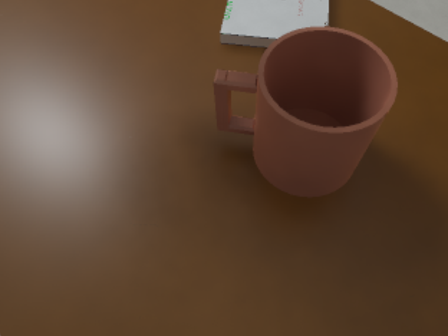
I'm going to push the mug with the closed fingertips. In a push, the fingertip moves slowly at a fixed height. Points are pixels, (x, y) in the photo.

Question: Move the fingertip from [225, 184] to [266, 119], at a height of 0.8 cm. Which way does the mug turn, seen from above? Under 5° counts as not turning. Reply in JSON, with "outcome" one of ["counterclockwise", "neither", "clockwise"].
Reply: {"outcome": "clockwise"}

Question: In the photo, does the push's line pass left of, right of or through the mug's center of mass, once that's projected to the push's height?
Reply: Left of it

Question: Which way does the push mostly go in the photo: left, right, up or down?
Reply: up
